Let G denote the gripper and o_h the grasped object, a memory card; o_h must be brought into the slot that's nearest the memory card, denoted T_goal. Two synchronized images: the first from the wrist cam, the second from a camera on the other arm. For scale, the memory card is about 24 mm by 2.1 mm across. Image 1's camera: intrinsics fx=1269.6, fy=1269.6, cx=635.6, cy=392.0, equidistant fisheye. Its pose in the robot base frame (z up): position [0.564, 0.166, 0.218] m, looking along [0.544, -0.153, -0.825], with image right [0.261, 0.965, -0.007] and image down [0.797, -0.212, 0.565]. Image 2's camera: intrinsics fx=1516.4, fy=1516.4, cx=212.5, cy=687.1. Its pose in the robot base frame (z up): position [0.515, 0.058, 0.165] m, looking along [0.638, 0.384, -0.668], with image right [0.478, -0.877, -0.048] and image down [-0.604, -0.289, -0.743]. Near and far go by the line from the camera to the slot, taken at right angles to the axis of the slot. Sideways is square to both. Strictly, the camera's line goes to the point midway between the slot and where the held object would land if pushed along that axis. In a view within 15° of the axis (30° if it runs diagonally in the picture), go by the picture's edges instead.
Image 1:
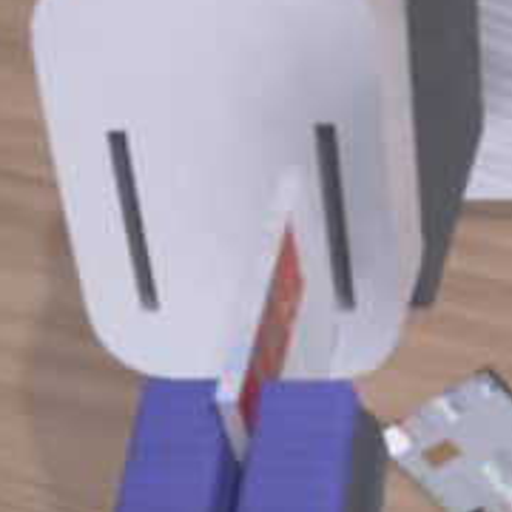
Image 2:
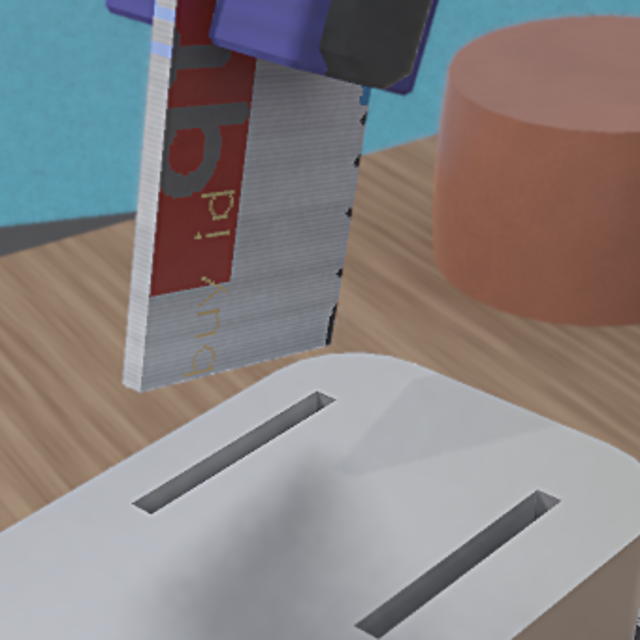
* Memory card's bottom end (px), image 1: (312, 252)
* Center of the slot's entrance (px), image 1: (335, 220)
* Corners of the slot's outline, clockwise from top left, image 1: (313, 123), (335, 123), (356, 311), (335, 311)
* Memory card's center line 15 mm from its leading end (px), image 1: (286, 352)
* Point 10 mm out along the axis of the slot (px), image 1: (316, 262)
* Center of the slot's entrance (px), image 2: (238, 449)
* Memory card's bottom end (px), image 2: (232, 364)
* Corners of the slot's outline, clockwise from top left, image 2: (131, 503), (316, 390), (336, 399), (151, 514)
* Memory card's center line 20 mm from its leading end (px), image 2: (262, 124)
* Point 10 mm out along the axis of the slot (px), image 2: (233, 351)
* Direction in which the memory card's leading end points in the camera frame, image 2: [-0.11, 0.85, 0.52]
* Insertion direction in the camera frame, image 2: [0.05, 0.74, 0.67]
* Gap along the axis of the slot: 0.9 cm
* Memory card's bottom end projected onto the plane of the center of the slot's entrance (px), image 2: (236, 455)
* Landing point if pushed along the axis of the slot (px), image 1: (330, 214)
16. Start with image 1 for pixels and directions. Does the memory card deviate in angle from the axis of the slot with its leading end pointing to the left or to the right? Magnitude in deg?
Left, 7.2°
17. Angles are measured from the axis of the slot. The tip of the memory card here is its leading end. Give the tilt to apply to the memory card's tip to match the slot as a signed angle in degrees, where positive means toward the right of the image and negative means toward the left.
+7.2°
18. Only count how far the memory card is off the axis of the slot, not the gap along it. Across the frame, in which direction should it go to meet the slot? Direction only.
right
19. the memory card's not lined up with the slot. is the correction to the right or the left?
to the right
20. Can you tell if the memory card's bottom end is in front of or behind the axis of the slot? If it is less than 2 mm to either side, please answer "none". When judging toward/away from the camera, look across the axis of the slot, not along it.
none
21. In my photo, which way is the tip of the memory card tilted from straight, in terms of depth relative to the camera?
Toward the camera
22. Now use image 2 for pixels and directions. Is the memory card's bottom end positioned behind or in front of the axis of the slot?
In front
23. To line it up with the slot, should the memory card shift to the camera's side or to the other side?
the other side
